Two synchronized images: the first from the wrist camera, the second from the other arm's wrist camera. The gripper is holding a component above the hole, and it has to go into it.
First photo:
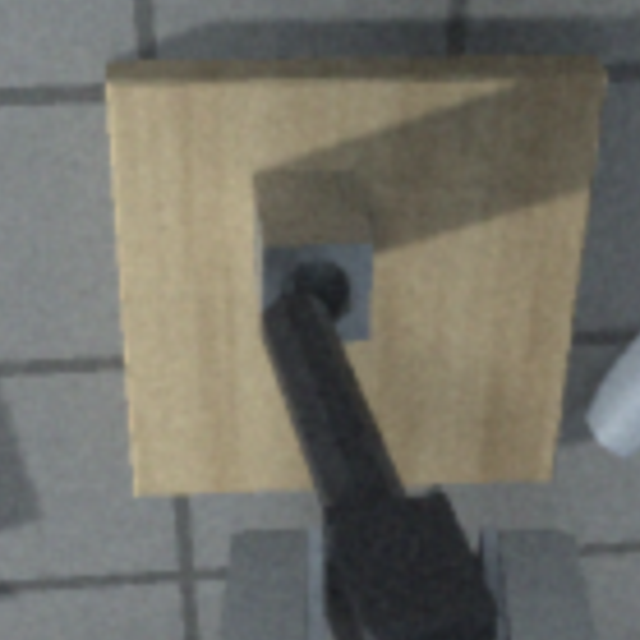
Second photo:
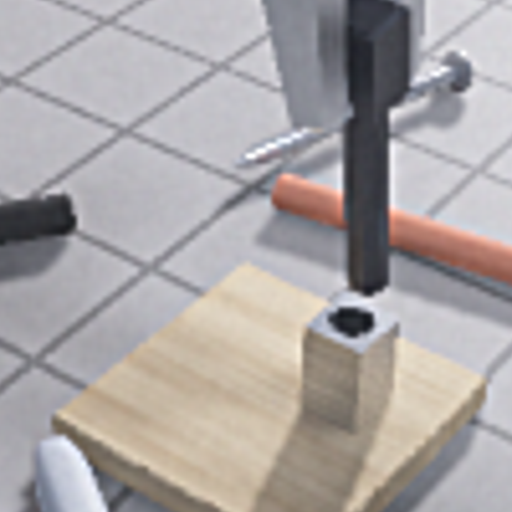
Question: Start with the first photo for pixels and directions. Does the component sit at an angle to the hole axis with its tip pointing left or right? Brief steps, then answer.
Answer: Tip at (293, 321)
50 mm back along its center line: (401, 598)
If it were straight, that would be at (339, 595)
The difference has a component of 61.2 px right
At about 11.13 px/mm, that's 61.2 / 11.13 = 5.5 mm
Its rear end leans asin(5.5 / 50) = 6° that way, so its tip points left
Final answer: Left

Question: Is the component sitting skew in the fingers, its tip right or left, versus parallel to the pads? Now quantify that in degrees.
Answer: Left, 12 degrees

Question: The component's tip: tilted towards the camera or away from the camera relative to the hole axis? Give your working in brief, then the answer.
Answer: Tip at (293, 321)
50 mm back along its center line: (401, 598)
If it were straight, that would be at (339, 595)
The difference has a component of 17.1 px away from the camera
At about 8.57 px/mm, that's 17.1 / 8.57 = 2.0 mm
Its rear end leans asin(2.0 / 50) = 2° that way, so its tip points towards the camera
Final answer: Towards
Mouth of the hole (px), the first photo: (317, 294)
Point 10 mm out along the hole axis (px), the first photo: (325, 336)
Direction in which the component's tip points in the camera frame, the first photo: [-0.21, -0.63, 0.75]
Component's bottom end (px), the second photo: (368, 281)
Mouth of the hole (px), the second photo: (352, 321)
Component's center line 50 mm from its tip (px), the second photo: (363, 62)
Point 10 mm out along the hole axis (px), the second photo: (355, 279)
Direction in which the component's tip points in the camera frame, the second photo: [-0.04, 0.72, 0.69]
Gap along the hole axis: 7.7 mm
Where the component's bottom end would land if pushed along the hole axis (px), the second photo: (365, 314)
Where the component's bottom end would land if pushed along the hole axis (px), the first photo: (288, 290)

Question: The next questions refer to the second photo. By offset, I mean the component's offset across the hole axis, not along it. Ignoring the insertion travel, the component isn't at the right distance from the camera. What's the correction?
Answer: Bring it closer to the camera.

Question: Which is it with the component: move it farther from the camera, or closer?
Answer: Move it closer to the camera, 2.6 mm.
